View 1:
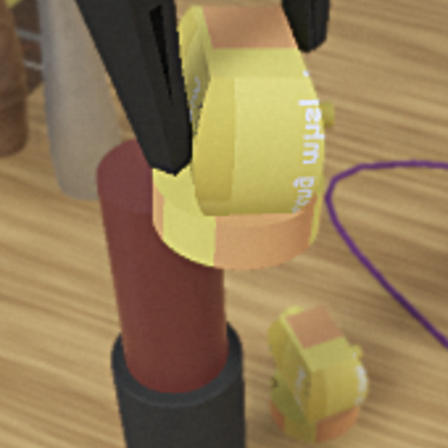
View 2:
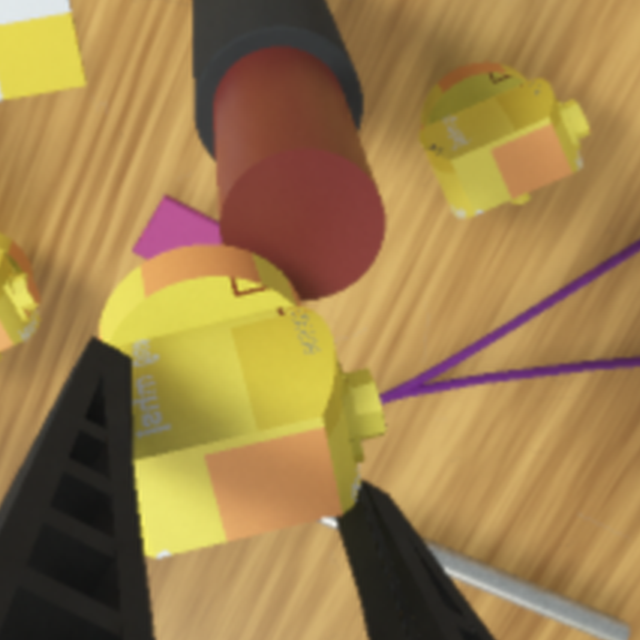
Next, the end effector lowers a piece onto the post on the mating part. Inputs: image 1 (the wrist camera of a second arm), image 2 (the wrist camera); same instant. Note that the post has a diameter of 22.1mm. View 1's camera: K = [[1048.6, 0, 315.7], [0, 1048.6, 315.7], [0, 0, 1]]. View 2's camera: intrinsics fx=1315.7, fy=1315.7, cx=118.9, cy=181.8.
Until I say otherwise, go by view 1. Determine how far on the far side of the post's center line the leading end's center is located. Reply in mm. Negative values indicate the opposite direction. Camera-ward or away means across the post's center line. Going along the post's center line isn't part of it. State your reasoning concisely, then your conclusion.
View 1: leading end at (236, 218), post at (157, 172)
View 2: leading end at (201, 335), post at (302, 226)
Let g be the gap along the axis, d the offset away from view 1's camera, and s the offset to the right in view 1
s ≈ 13.1 mm
In view 1 it looks -8.8 mm out along the axis: 0.76 g + 0.65 d - 0.03 s = -8.8
In view 2 it looks -16.3 mm across the axis (right is positive): 1.0 d - 0.07 s = -16.3
Solving: g = 2.1 mm, d = -15.4 mm
Answer: -15.4

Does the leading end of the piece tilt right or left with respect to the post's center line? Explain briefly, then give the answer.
Leading end at (236, 218)
30 mm back along its center line: (247, 59)
If it were straight, that would be at (231, 70)
The difference has a component of 17.5 px right
At about 6.66 px/mm, that's 17.5 / 6.66 = 2.6 mm
Its rear end leans asin(2.6 / 30) = 5° that way, so its leading end points left
Answer: Left

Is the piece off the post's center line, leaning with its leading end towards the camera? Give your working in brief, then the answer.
If it were straight, the piece would be seen about 47° from end-on
It's seen about 53° from end-on
Its rear end leans 53 - 47 = 6° away from the camera, so its leading end points towards the camera
Answer: Yes

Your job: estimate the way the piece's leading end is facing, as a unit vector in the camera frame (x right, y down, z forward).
[-0.10, 0.74, 0.66]

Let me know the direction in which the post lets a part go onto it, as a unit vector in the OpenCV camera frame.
[-0.03, 0.67, 0.75]

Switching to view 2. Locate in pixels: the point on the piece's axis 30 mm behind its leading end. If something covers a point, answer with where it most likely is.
(233, 471)

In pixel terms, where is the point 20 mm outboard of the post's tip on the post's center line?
(315, 292)

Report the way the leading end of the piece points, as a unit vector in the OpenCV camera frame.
[-0.06, -0.42, 0.90]

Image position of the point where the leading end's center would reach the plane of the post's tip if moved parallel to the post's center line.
(201, 328)

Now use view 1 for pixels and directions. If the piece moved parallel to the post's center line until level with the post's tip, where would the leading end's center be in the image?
(236, 226)

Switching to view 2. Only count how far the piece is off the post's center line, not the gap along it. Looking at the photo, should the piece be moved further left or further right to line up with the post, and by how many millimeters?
Further right, 14.9 mm

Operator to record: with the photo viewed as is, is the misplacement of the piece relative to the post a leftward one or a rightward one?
Leftward
